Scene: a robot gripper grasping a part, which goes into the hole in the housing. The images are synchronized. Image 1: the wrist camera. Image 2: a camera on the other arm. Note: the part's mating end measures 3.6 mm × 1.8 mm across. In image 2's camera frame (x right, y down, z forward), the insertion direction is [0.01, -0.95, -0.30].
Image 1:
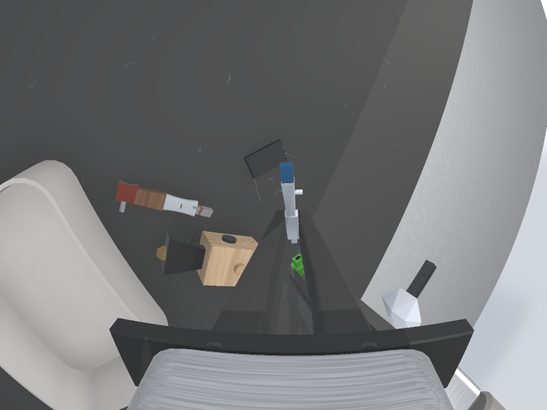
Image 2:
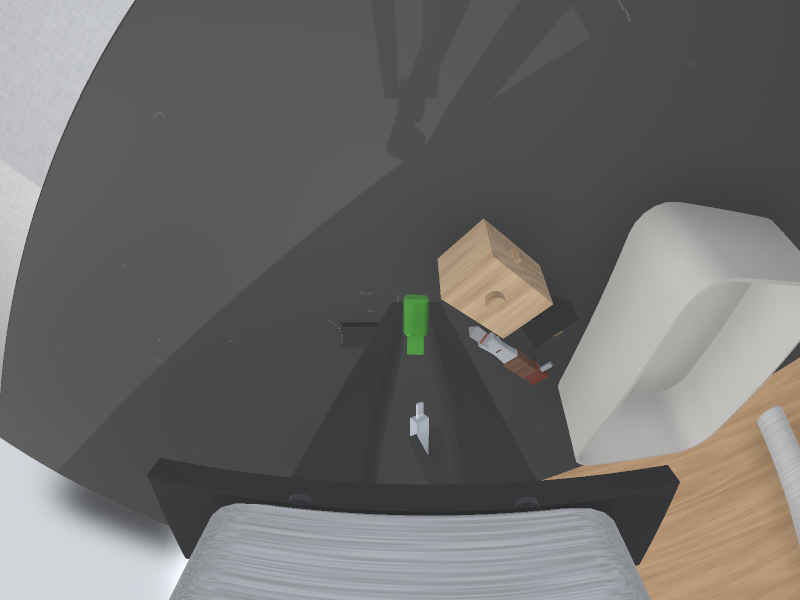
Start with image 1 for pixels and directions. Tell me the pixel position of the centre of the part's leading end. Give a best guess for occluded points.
(294, 242)

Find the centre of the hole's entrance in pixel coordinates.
(298, 257)

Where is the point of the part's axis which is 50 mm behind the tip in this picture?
(288, 190)

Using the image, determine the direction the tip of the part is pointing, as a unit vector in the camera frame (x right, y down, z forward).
[0.09, 0.63, 0.77]

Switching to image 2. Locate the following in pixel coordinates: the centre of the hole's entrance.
(415, 352)

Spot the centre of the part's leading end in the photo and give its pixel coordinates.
(419, 403)

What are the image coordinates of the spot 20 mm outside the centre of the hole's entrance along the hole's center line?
(414, 393)

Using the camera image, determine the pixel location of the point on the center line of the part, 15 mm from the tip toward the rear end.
(419, 431)

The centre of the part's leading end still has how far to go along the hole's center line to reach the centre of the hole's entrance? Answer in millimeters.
24.5 mm

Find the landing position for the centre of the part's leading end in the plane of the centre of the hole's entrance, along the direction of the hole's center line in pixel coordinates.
(420, 353)

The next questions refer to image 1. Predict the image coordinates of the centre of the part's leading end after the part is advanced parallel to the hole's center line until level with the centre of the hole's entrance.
(296, 260)

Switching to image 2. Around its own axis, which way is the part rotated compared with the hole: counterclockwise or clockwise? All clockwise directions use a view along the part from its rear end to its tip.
Clockwise

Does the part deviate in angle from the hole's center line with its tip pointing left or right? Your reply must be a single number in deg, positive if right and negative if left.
0

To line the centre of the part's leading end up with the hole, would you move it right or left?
Left

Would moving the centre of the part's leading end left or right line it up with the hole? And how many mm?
Left, 2.2 mm

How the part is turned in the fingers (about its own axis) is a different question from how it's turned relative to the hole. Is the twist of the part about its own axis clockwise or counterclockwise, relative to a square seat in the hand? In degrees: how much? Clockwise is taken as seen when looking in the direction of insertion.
Can't tell exactly from this view: somewhere between 40 deg clockwise and 10 deg counterclockwise. I'd look again from closer, or from another side.

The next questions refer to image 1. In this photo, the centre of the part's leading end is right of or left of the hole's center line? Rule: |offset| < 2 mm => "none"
none

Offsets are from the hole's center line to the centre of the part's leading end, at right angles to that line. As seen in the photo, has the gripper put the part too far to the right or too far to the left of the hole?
It has put it too far to the left.

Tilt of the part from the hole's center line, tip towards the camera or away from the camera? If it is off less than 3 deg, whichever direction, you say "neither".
neither

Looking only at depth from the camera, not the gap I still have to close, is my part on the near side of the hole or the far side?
It's on the near side.

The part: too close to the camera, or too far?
Too close
